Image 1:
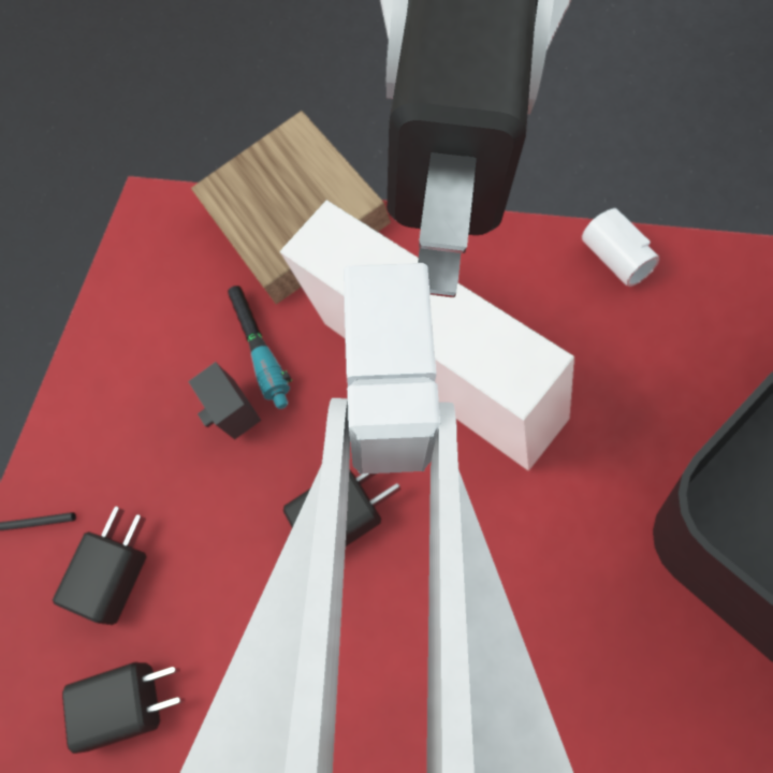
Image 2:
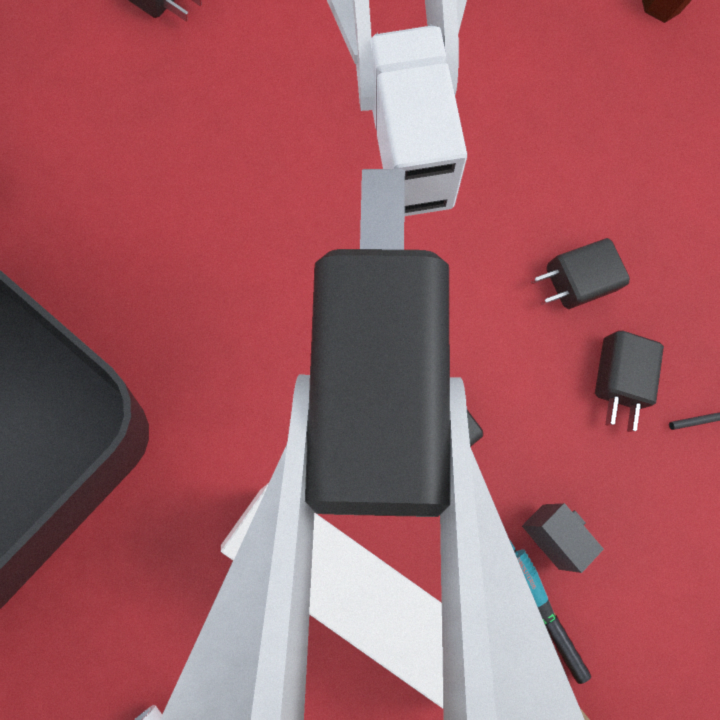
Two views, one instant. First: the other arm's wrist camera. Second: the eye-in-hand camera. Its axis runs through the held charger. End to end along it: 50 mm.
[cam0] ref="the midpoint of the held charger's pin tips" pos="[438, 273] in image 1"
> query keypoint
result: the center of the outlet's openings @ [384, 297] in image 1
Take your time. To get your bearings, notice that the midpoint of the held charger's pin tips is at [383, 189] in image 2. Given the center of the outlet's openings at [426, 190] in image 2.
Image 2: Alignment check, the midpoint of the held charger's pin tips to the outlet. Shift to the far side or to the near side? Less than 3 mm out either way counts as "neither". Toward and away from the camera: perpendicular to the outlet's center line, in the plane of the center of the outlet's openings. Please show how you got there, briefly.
Image 2: tip at [383, 189], outlet at [426, 190]
Image 1: tip at [438, 273], outlet at [384, 297]
Let g be the gap along the axis, d the offset away from image 2's camera, and s the offset to the right in image 2
s ≈ -6.9 mm
In image 2 it looks -1.5 mm out along the axis: 0.91 g + 0.42 d + 0.01 s = -1.5
In image 1 it looks 2.9 mm out along the axis: 0.88 g - 0.47 d + 0.08 s = 2.9
Solving: g = 1.0 mm, d = -5.5 mm
So: far side

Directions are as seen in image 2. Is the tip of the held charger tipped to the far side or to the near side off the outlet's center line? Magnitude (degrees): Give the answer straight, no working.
far side, 2°

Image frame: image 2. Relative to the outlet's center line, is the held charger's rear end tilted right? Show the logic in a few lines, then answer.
Tip at [383, 189]
50 mm back along its center line: [377, 515]
If it were straight, that would be at [440, 510]
The difference has a component of 62.6 px left
At about 7.03 px/mm, that's 62.6 / 7.03 = 8.9 mm
Its rear end leans asin(8.9 / 50) = 10° that way, so its tip points right
So: no
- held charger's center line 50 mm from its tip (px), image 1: [470, 7]
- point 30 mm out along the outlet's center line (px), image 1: [375, 130]
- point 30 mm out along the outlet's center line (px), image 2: [461, 366]
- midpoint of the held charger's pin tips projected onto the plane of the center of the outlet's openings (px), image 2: [382, 184]
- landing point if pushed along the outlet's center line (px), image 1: [438, 279]

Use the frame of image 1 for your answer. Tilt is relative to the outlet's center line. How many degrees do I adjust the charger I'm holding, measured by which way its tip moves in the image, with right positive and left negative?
10°
